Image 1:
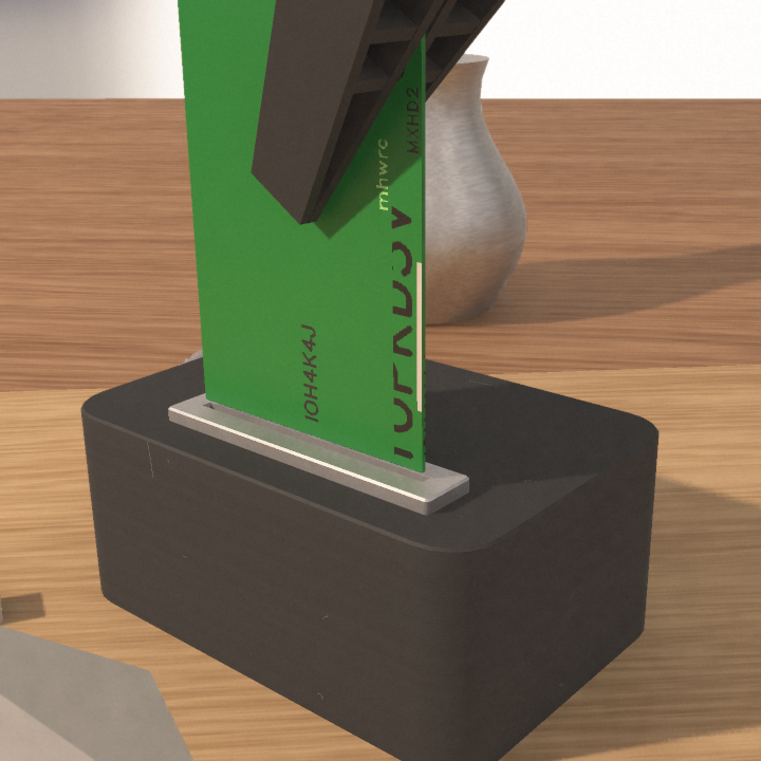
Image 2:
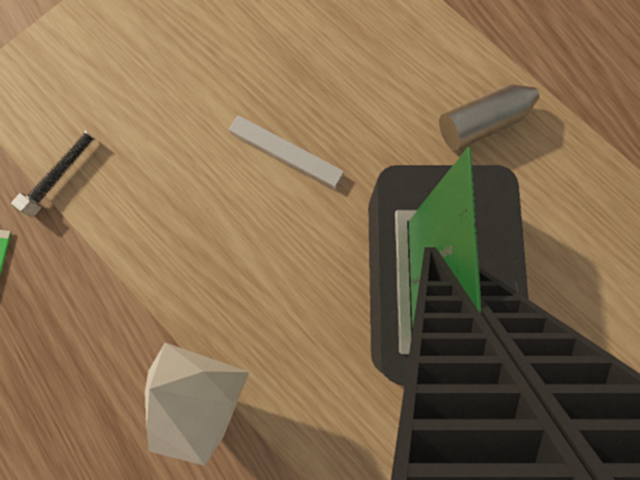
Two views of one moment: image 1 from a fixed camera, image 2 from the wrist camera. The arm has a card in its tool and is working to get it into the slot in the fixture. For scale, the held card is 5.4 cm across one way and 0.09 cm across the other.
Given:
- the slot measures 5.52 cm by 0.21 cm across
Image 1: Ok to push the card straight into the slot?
Yes. It's lined up and straight, so guide it straight in.
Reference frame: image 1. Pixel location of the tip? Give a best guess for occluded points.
(307, 433)
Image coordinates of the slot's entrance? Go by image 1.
(307, 438)
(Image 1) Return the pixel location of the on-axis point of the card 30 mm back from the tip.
(300, 272)
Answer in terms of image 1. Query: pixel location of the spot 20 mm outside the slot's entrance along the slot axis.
(303, 334)
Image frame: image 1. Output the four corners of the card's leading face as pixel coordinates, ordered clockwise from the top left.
(210, 401), (214, 400), (418, 470), (415, 471)
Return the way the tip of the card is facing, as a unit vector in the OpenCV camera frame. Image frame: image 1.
[0.01, 0.94, 0.35]
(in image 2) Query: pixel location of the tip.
(411, 279)
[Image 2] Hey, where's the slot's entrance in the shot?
(411, 279)
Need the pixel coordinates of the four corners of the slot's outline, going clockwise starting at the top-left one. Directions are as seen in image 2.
(406, 221), (411, 221), (415, 341), (411, 341)
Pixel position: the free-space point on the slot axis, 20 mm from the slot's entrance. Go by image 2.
(420, 274)
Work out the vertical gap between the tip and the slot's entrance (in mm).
1 mm
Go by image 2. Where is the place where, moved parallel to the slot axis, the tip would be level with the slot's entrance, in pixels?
(411, 279)
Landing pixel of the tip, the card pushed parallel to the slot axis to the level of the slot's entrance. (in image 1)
(307, 438)
